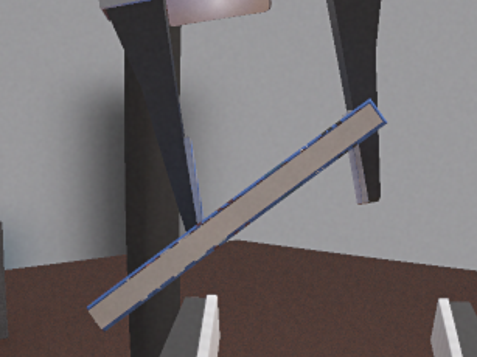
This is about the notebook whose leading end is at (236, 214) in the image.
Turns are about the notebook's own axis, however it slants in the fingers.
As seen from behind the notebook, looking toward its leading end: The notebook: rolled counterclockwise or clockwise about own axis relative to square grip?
clockwise

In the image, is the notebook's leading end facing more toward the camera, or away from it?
toward
